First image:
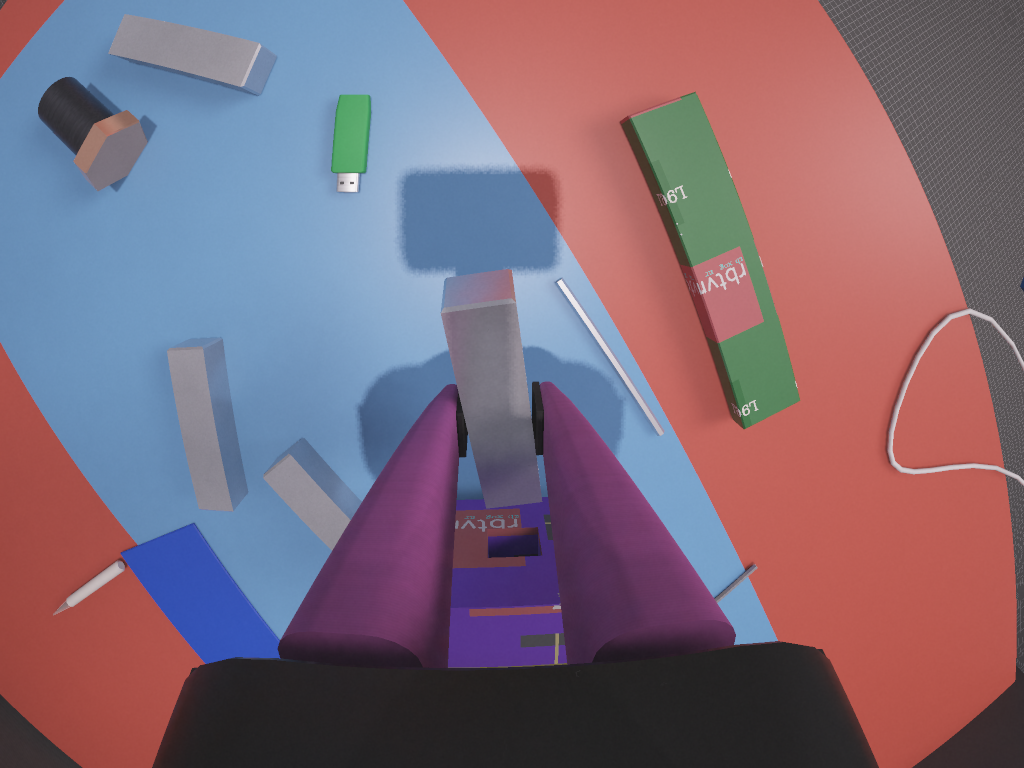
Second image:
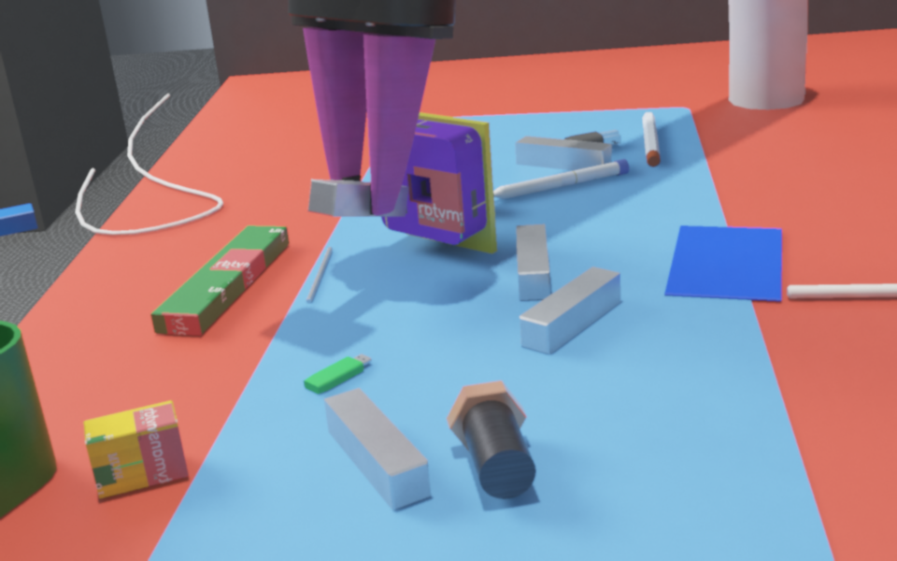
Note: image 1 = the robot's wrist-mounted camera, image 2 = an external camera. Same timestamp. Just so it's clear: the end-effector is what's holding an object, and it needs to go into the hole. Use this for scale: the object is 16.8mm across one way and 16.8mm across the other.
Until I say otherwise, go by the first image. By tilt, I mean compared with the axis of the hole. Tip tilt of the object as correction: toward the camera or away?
As correction, the tip should be tilted 21° toward the camera.
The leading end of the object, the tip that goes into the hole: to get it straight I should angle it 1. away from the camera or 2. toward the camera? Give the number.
2
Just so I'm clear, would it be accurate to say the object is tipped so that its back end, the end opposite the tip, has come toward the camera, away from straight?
Yes
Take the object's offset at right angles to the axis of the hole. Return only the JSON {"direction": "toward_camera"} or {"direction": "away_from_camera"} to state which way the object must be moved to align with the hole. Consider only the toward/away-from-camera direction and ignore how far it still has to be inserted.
{"direction": "away_from_camera"}
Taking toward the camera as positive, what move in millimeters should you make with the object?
-1.2 mm
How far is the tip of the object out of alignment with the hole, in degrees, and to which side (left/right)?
6 degrees, right
